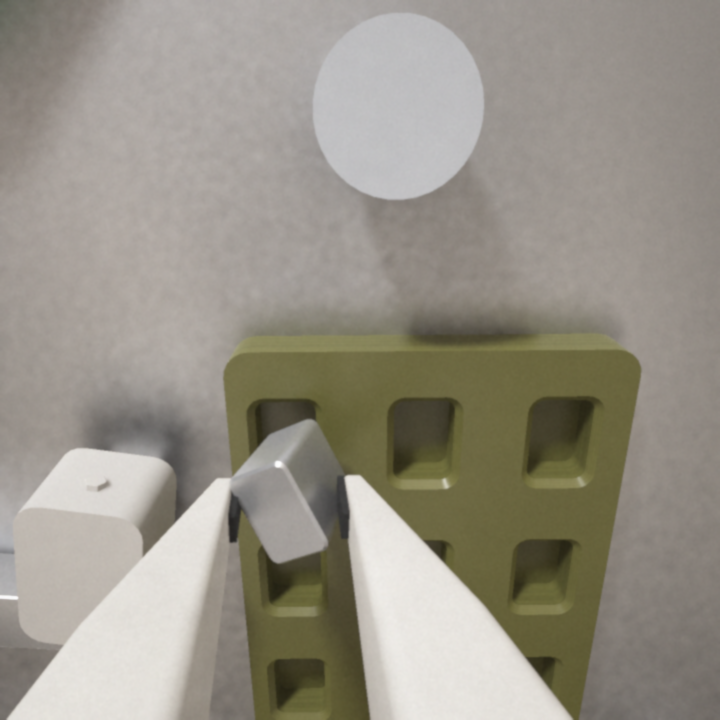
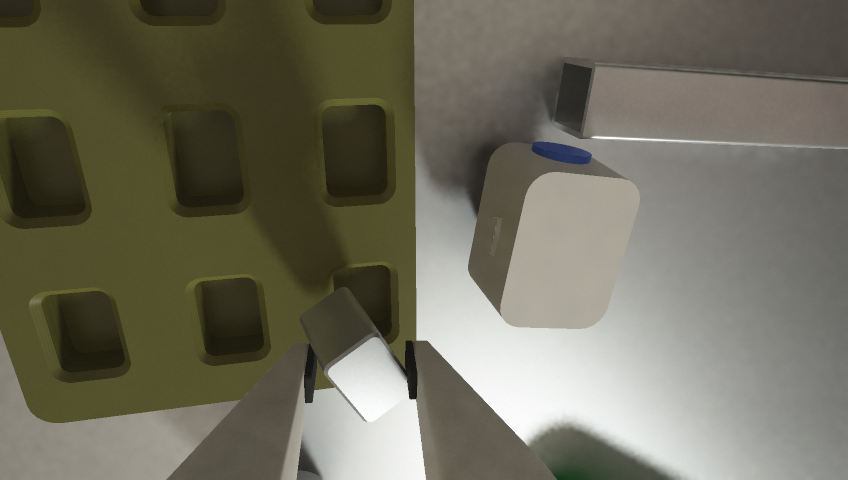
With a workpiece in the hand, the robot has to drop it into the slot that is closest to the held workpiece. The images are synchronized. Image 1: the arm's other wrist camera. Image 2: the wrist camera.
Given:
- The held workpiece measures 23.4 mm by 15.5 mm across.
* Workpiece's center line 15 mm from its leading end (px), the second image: [359, 358]
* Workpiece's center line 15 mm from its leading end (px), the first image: [291, 494]

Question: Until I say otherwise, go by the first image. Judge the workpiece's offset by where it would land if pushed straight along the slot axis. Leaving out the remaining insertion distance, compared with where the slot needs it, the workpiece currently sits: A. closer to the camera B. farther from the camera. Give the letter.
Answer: A

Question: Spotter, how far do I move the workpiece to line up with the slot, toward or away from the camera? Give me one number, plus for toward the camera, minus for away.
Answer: -1.4 mm
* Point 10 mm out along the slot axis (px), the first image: [282, 464]
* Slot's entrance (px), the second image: [364, 307]
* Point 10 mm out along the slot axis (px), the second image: [368, 324]

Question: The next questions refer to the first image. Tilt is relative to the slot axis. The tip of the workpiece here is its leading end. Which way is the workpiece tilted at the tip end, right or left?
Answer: Right

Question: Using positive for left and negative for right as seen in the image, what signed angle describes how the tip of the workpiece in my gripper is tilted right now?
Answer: -14°

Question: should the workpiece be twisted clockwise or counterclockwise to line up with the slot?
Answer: clockwise

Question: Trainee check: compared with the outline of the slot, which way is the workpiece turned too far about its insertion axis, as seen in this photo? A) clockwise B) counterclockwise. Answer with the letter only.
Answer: B
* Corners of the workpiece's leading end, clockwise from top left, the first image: [268, 437], [313, 418], [352, 491], [307, 507]
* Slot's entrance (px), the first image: [286, 445]
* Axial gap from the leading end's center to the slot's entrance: 10.1 mm
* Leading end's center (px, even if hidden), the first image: [310, 464]
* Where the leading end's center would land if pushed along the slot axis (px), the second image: [339, 309]
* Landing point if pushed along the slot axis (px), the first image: [312, 445]

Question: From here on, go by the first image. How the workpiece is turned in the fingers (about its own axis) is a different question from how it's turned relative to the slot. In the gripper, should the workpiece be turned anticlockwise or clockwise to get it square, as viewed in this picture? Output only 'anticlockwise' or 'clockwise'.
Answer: clockwise

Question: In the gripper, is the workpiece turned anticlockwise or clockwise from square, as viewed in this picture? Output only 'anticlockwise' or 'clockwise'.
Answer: anticlockwise
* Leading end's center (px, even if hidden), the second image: [341, 327]
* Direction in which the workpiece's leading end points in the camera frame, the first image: [0.23, -0.31, 0.92]

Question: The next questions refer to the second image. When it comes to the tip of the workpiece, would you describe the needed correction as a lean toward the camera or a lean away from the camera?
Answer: Away

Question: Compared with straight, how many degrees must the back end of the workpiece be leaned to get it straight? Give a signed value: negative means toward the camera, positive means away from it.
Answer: -4°
